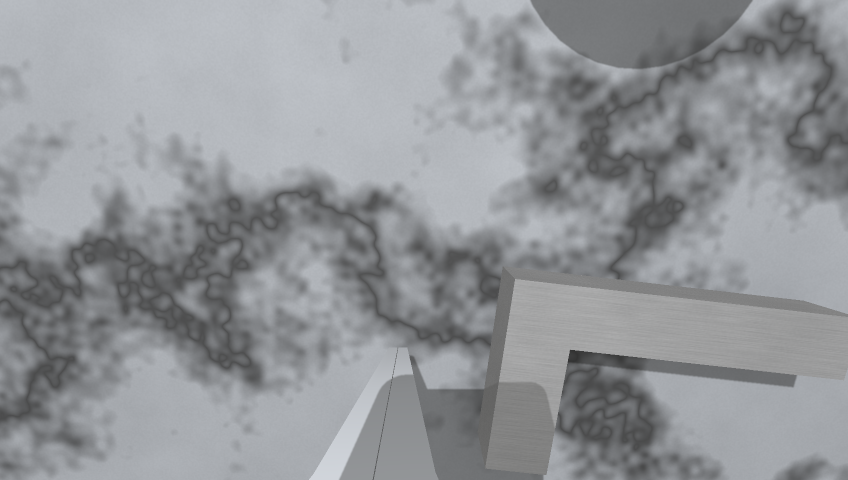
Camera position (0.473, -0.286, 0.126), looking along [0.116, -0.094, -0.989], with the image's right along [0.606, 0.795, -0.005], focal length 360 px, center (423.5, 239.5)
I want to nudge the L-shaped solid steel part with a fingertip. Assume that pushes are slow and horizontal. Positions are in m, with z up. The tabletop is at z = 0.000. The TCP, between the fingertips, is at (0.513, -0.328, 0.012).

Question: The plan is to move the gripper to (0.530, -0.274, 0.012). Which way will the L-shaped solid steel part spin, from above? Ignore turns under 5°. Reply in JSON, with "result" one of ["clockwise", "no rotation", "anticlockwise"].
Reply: {"result": "clockwise"}
